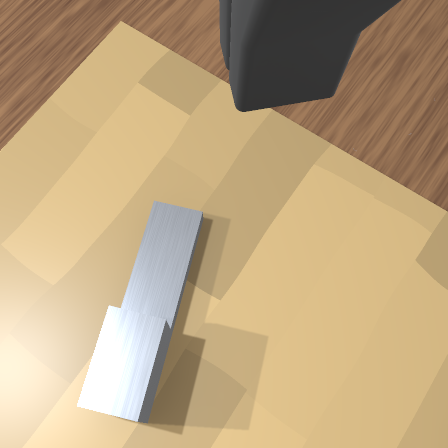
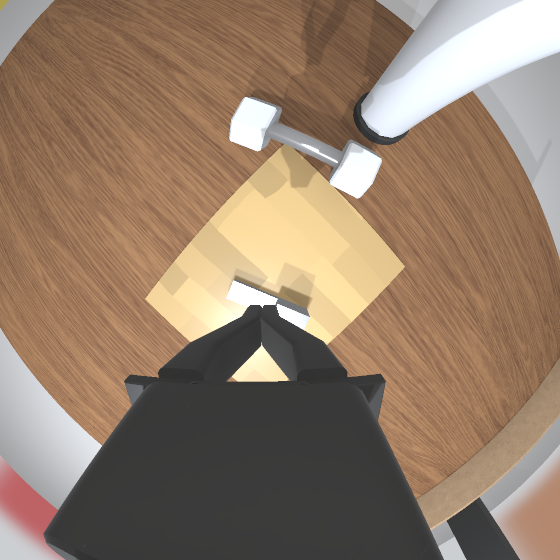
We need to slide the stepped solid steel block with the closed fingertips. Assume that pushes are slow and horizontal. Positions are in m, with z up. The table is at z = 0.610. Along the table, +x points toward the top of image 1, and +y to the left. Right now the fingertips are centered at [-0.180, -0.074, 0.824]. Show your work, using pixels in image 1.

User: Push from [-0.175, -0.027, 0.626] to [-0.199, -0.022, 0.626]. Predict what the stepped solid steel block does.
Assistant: Center of mass: [140, 332]
Path: [153, 286] to [139, 331]
The line of the push goes through the center of mass.
That leaves almost no lever to turn it.
Answer: It slides along with almost no turn.
